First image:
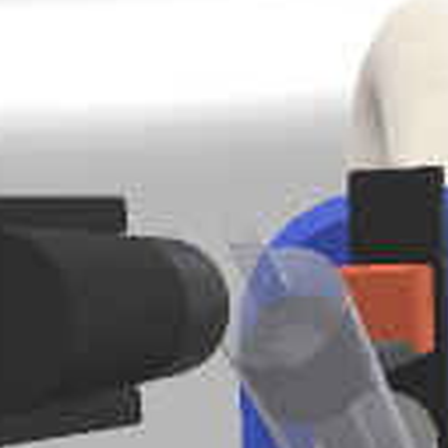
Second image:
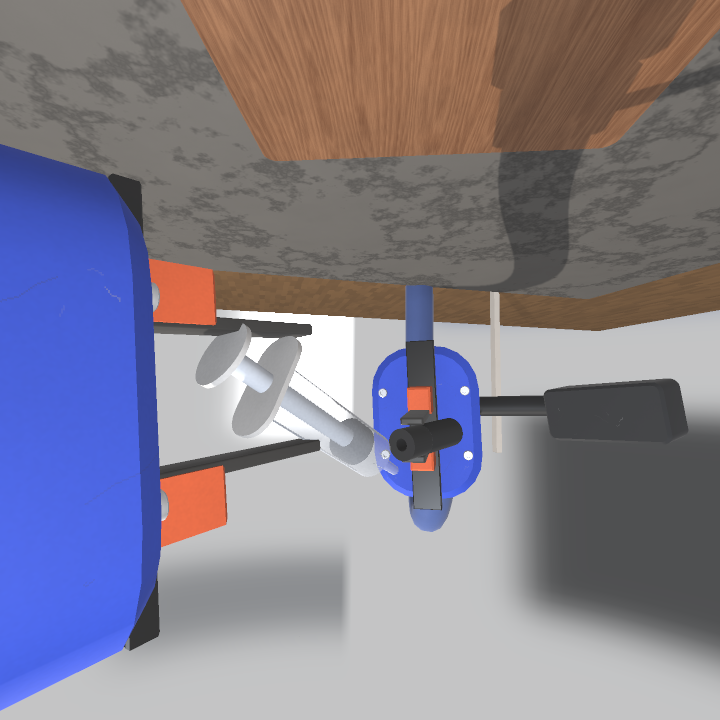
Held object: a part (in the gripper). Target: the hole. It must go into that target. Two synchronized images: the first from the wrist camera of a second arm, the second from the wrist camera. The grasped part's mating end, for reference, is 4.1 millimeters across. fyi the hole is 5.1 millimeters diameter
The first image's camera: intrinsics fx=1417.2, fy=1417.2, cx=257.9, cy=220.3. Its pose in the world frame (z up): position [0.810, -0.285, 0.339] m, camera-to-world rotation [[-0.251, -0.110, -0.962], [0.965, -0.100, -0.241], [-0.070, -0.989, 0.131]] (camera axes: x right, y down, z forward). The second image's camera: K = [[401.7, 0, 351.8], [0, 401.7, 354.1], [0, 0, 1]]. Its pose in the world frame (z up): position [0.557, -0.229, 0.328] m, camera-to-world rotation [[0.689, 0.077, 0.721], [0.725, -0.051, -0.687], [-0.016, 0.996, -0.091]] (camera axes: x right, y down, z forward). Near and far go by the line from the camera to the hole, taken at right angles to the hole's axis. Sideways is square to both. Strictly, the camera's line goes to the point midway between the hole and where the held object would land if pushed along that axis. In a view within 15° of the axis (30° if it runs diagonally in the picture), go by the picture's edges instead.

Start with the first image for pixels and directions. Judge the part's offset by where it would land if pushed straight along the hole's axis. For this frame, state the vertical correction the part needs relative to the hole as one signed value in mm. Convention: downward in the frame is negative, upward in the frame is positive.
-7 mm

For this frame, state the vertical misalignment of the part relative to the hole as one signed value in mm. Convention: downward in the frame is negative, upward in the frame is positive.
+7 mm

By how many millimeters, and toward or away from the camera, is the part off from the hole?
4 mm toward the camera.

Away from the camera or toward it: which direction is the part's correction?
Away from the camera.

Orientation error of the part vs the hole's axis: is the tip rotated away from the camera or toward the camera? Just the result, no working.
away

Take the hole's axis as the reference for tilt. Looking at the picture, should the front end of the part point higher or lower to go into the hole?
lower

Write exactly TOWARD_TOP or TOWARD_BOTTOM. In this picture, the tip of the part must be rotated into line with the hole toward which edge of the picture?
TOWARD_BOTTOM
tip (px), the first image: (240, 230)
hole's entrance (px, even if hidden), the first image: (163, 307)
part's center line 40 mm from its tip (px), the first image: (331, 413)
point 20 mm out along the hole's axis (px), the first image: (222, 302)
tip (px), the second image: (394, 470)
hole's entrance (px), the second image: (401, 445)
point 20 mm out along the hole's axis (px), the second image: (368, 454)
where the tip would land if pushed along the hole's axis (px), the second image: (412, 464)
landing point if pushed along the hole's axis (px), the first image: (208, 226)
